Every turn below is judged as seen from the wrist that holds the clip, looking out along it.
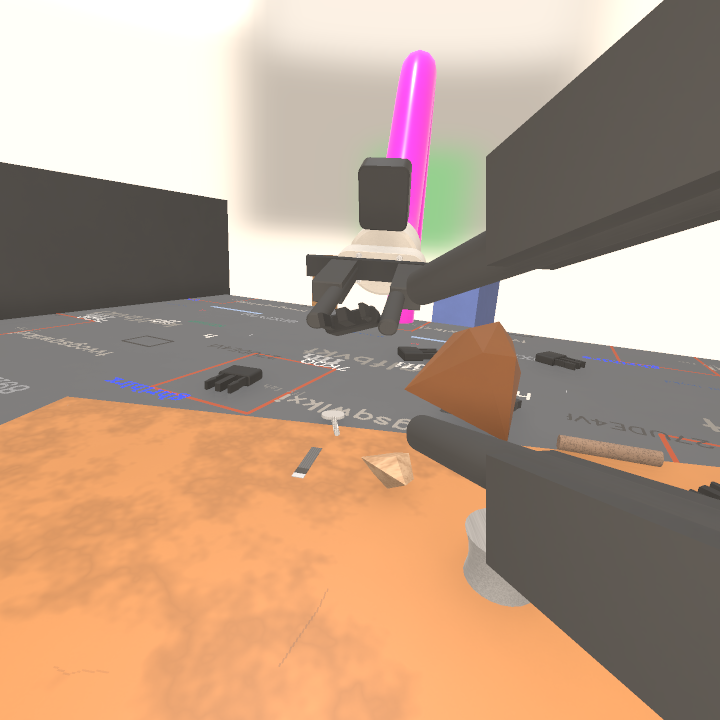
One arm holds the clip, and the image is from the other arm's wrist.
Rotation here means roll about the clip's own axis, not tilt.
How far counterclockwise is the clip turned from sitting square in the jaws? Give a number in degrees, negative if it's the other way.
-19

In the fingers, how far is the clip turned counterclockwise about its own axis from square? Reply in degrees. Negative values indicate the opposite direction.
-19
